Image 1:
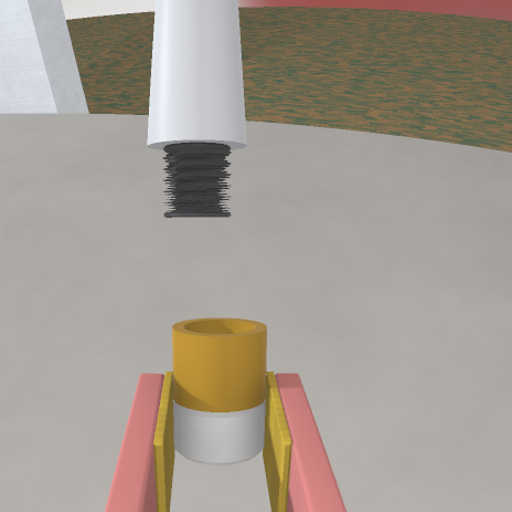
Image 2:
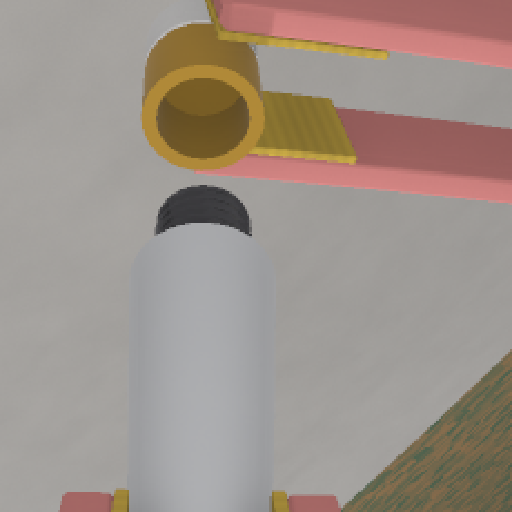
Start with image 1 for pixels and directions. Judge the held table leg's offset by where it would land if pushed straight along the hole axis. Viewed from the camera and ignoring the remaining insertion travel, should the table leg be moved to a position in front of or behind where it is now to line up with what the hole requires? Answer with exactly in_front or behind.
behind

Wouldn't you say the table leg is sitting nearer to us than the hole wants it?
Yes

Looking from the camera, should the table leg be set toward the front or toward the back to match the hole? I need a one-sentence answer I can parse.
It should be set toward the back.

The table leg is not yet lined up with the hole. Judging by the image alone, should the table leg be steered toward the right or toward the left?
Toward the right

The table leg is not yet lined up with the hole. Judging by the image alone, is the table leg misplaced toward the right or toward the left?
Toward the left

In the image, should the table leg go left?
No
